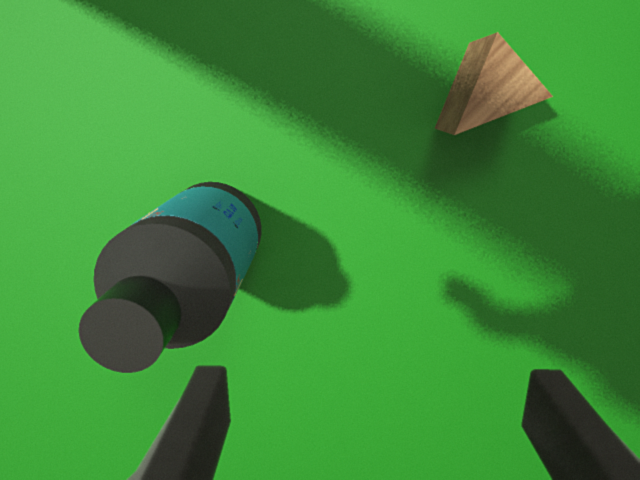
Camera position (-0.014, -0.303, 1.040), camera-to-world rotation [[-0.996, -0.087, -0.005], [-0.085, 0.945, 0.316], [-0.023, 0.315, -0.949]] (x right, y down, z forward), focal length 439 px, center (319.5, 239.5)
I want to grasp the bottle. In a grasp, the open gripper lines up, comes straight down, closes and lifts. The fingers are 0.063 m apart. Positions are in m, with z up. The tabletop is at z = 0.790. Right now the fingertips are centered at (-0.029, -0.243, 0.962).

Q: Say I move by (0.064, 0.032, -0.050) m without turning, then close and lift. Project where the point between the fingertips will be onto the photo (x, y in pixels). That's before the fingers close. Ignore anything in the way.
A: (164, 363)

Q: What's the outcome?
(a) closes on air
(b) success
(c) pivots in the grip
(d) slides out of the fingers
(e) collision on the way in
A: d

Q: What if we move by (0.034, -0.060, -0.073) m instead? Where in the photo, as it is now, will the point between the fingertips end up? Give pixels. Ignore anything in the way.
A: (274, 90)
